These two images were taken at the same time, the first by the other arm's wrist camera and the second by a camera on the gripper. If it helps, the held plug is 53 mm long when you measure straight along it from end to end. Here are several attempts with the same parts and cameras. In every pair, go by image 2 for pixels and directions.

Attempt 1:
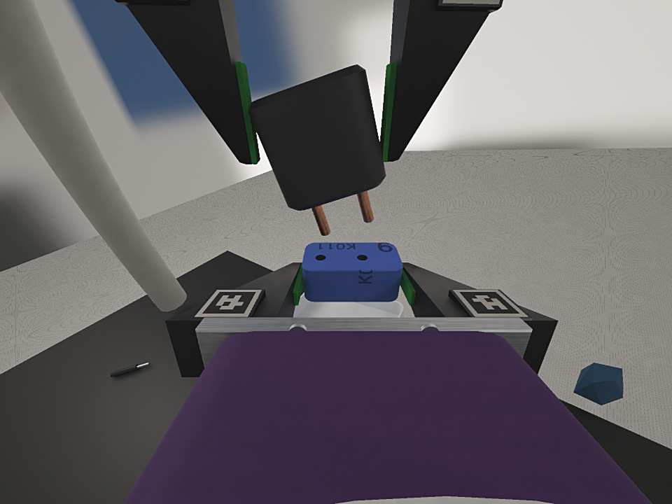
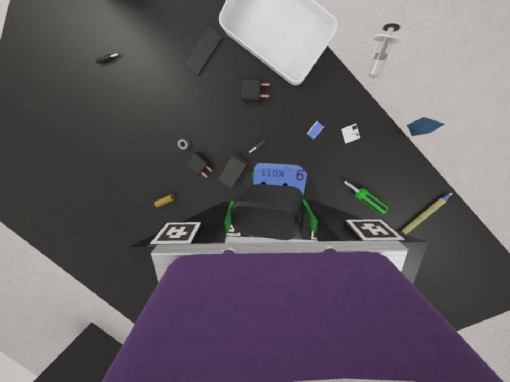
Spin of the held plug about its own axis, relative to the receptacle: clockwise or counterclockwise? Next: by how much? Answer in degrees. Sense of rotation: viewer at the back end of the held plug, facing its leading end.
4° counterclockwise

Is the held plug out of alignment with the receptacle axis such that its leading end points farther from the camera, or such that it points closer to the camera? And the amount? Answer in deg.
6° farther

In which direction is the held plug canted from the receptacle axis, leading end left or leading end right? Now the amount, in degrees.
16° right

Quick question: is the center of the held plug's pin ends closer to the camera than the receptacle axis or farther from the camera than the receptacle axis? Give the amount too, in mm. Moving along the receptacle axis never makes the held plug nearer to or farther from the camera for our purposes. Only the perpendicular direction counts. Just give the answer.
1 mm farther
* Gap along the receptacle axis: 15 mm

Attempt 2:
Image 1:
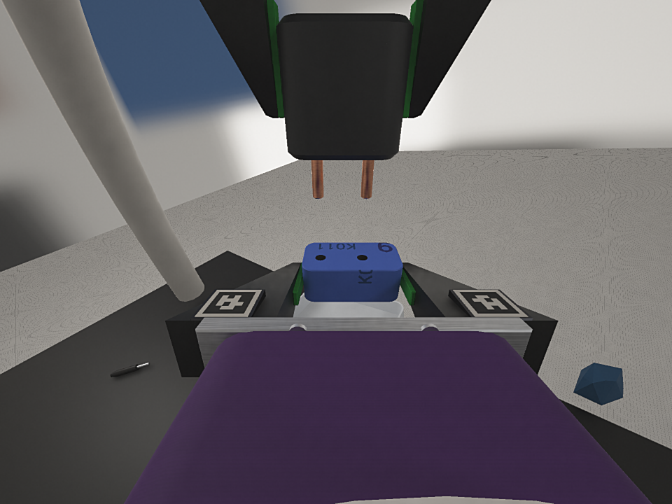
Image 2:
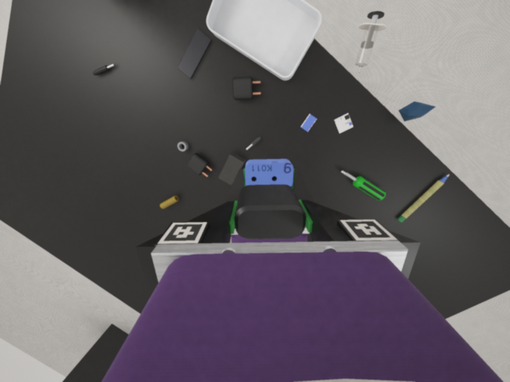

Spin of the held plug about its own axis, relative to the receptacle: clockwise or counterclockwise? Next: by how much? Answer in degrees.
0°

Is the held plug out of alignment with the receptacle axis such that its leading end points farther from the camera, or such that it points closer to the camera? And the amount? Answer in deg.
0°

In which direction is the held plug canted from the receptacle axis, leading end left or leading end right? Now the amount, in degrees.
0°

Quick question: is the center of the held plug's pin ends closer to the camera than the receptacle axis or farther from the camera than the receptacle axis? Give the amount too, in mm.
0 mm
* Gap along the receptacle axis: 28 mm
